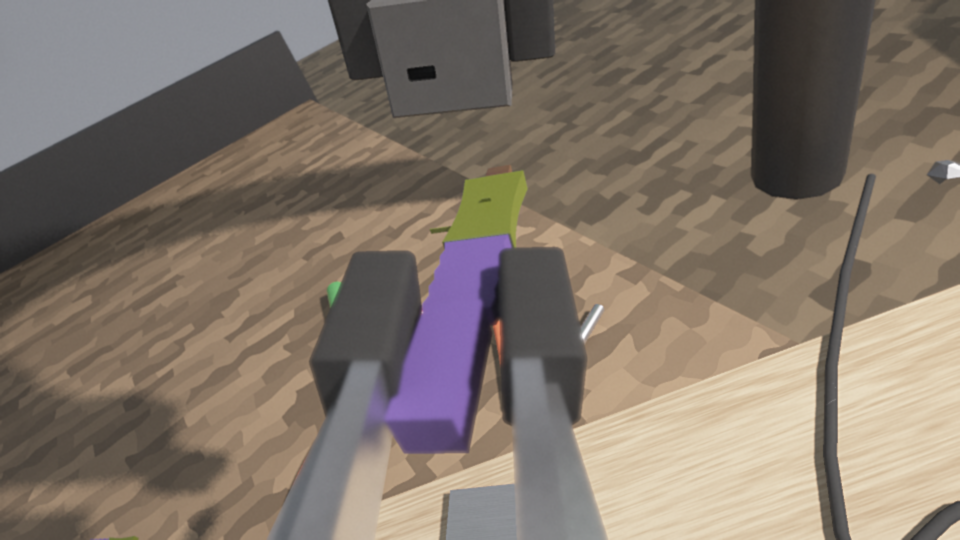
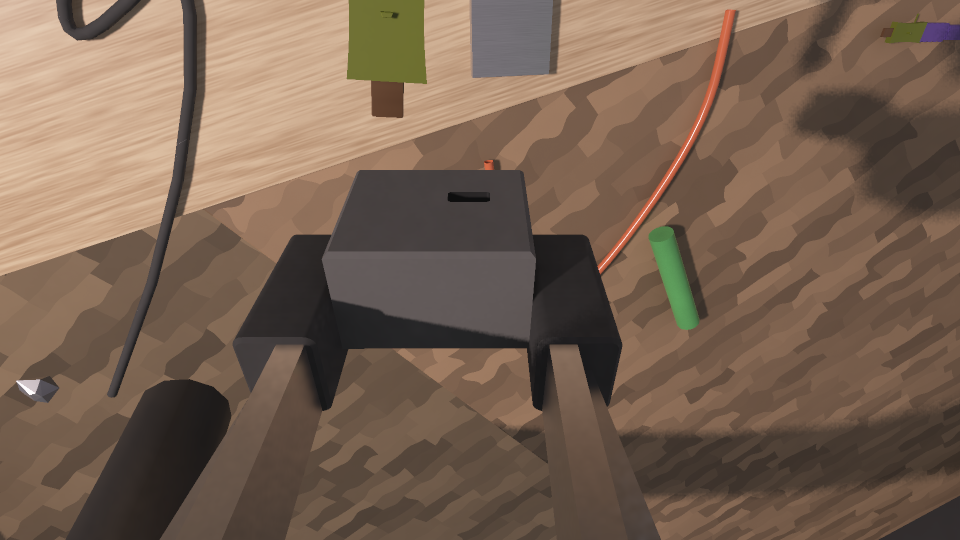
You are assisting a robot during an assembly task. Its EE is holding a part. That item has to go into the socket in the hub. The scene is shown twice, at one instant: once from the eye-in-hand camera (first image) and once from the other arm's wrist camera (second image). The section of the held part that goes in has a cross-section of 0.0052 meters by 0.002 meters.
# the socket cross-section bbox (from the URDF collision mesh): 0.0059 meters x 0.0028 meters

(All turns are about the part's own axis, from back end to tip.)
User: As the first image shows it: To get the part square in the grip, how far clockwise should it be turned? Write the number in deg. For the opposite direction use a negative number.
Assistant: +13

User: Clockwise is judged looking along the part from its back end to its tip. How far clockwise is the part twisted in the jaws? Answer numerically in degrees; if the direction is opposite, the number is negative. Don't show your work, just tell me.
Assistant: -13
